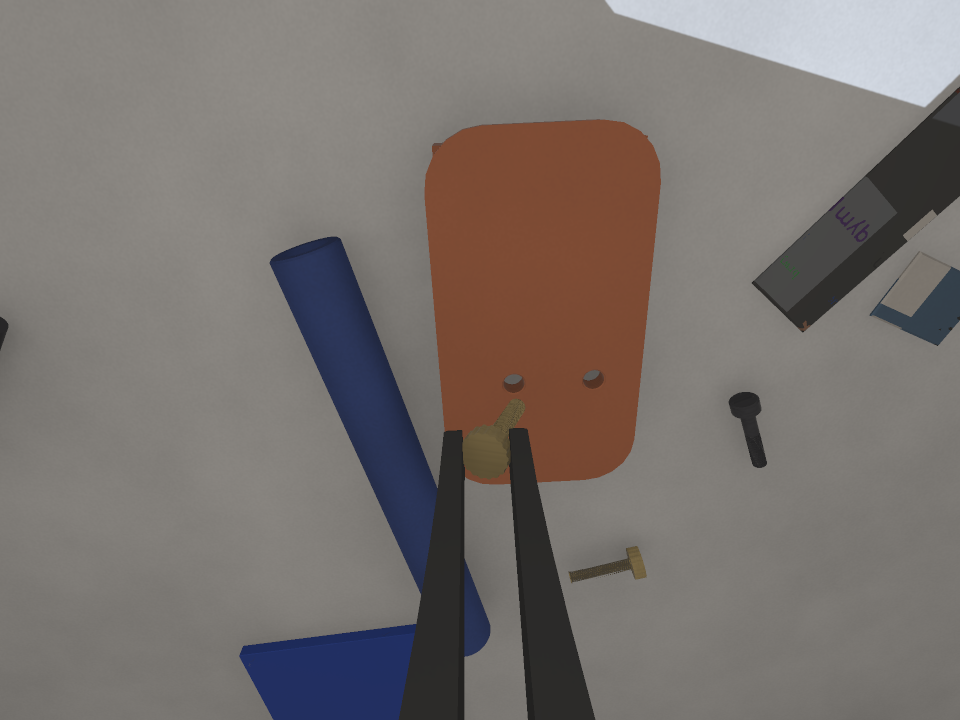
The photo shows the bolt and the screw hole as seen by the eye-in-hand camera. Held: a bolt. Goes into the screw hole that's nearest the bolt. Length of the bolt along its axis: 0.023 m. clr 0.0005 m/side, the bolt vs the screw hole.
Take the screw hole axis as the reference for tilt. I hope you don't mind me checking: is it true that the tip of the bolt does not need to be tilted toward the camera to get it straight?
No

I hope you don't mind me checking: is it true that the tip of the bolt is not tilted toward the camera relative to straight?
Yes

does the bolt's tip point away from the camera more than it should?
yes

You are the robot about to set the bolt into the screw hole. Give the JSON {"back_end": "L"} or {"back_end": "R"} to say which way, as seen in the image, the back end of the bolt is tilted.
{"back_end": "L"}

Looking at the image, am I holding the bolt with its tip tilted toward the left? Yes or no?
No

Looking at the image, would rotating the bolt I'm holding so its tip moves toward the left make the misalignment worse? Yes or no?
No
